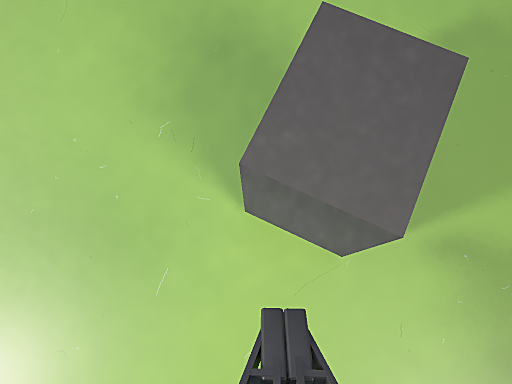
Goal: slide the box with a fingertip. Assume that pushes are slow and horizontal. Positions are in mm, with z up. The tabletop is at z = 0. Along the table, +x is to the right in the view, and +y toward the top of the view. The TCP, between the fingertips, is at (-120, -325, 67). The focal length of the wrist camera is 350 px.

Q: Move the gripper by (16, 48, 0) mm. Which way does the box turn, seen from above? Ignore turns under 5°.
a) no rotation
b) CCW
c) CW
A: a

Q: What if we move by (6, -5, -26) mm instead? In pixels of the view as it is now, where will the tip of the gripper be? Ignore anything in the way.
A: (291, 324)
